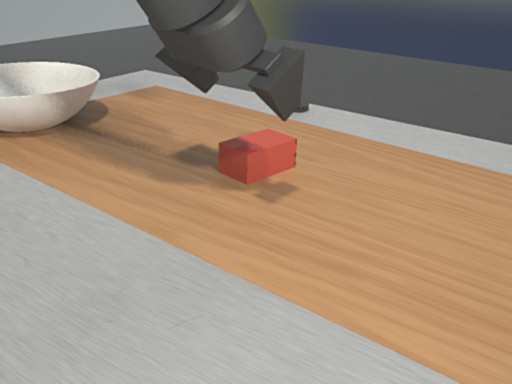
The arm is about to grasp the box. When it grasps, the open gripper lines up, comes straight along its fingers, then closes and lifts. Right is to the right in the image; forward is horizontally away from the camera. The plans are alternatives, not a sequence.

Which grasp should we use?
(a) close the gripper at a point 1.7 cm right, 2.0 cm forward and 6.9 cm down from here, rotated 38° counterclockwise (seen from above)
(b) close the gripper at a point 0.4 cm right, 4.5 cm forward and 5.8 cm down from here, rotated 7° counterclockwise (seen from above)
(b)

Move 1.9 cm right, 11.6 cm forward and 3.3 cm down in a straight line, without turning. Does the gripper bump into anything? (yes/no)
no

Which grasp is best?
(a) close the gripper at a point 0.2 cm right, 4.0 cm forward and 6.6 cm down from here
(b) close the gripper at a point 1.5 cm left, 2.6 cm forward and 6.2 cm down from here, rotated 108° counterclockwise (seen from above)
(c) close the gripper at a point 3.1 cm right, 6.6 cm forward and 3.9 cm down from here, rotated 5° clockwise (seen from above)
(a)

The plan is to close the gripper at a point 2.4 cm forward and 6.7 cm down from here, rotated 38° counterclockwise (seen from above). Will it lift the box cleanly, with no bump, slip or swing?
No

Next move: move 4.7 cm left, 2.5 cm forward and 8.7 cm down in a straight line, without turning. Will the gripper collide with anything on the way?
Yes.

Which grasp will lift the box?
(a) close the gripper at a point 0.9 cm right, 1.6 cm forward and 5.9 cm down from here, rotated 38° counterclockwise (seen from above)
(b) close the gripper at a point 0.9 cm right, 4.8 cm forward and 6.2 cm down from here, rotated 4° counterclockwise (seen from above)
(b)

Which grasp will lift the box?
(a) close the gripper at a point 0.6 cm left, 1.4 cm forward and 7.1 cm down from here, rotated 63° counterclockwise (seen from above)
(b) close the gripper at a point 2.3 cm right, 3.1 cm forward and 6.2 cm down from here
(b)

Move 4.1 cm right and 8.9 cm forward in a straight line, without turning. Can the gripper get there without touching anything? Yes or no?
Yes
